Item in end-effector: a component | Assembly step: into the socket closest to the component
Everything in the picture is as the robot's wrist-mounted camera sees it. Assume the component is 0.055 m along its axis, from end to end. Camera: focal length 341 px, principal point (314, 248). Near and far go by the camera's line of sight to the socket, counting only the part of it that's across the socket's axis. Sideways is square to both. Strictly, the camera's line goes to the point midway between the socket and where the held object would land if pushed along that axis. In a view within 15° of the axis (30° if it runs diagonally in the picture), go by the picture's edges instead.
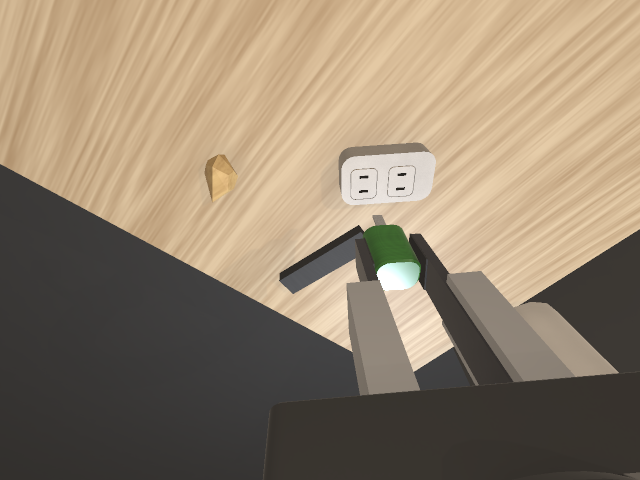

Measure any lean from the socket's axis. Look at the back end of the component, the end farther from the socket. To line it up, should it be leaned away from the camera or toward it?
Toward it

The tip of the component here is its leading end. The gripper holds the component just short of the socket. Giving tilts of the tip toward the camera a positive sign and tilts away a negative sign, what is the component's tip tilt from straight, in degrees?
+2°

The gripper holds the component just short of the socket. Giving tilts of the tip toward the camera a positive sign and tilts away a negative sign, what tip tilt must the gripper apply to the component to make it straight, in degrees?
-2°

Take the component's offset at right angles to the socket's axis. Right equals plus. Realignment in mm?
2 mm

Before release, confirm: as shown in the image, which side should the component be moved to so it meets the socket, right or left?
Right
